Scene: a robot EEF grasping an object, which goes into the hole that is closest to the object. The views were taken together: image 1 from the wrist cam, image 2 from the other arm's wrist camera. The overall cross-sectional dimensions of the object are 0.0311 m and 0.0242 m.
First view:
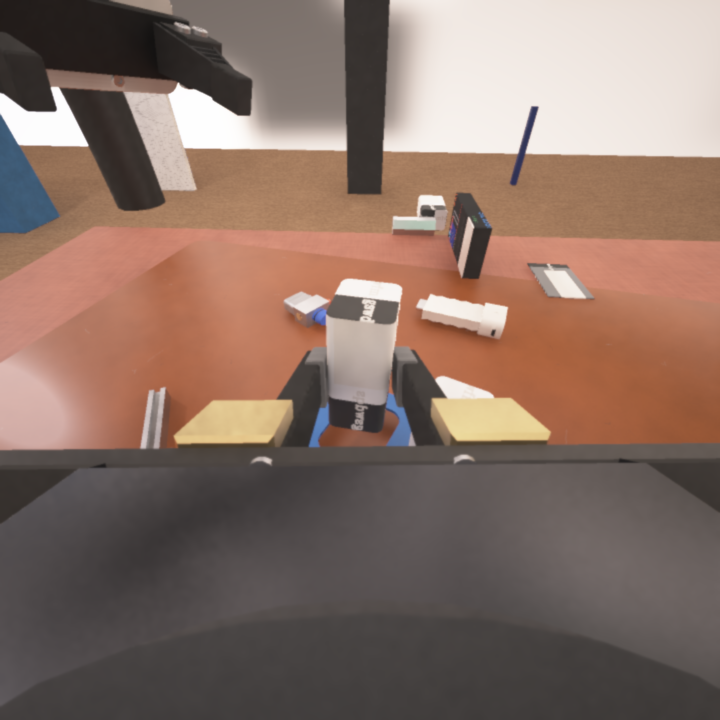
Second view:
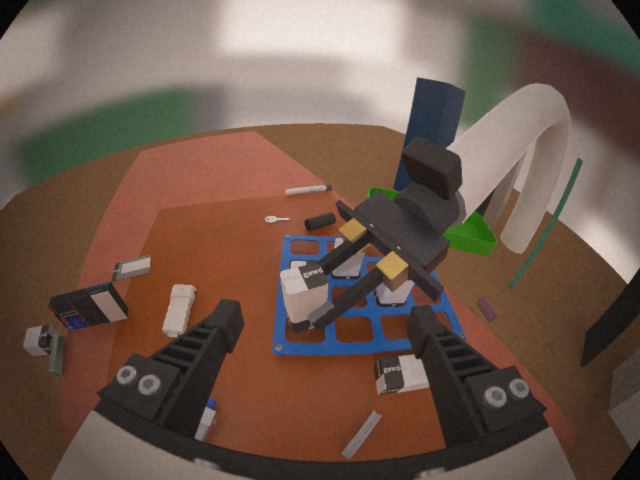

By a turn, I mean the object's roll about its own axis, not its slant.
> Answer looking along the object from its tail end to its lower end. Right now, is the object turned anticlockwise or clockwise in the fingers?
Clockwise

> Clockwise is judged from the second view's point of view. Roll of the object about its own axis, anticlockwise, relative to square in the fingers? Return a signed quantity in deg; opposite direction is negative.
-10
